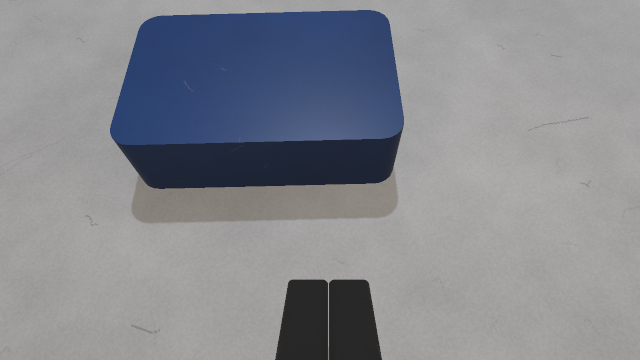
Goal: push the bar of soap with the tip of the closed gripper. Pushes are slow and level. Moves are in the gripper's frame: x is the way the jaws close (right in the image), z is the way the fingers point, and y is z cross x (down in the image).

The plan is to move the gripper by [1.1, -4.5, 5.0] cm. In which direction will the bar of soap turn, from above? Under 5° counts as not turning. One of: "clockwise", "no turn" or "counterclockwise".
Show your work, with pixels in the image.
The push goes from [328, 316] to [362, 102].
In the image, it goes mostly up.
The center of mass is at [265, 97].
The push's line passes right of the center of mass.
Pushing up, right of the center of mass, turns it counterclockwise.
Answer: counterclockwise
